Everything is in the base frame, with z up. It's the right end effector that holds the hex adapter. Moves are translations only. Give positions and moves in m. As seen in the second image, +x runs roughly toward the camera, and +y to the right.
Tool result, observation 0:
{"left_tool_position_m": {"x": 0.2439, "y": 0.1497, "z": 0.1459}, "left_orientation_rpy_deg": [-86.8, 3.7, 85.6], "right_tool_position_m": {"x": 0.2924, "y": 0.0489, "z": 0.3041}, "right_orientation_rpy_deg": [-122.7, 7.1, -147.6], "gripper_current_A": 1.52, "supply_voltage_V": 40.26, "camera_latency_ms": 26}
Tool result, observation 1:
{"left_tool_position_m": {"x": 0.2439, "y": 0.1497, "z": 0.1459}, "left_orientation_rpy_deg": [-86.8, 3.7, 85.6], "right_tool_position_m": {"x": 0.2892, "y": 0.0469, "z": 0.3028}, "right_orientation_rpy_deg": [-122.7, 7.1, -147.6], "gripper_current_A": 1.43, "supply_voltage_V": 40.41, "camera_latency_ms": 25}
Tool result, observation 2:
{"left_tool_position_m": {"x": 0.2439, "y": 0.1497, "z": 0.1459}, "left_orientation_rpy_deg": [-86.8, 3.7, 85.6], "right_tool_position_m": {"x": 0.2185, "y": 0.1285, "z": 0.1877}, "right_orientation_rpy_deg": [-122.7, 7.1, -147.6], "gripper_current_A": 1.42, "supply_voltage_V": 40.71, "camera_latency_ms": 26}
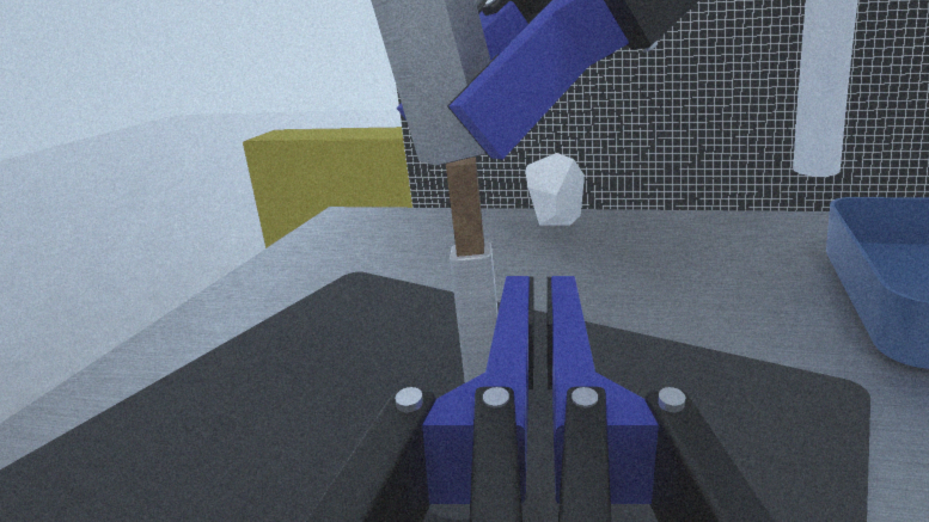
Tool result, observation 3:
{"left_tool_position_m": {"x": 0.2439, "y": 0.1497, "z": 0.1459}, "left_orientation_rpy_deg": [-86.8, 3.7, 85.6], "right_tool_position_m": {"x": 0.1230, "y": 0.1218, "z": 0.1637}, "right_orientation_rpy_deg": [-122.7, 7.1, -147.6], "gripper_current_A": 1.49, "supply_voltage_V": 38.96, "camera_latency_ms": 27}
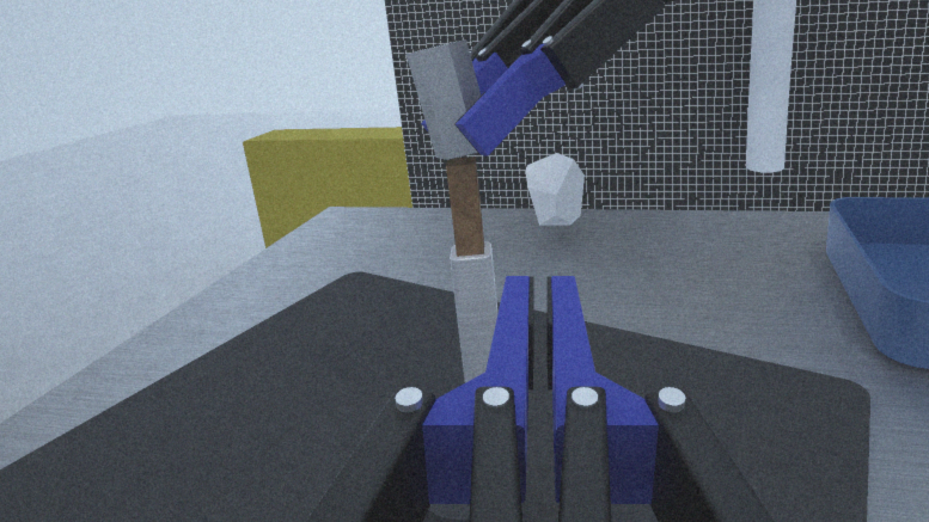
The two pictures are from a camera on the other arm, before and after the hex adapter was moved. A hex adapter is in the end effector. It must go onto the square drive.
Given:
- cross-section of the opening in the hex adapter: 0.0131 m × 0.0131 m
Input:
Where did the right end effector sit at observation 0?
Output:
{"x": 0.2924, "y": 0.0489, "z": 0.3041}

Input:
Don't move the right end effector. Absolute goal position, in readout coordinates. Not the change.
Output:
{"x": 0.1230, "y": 0.1218, "z": 0.1637}
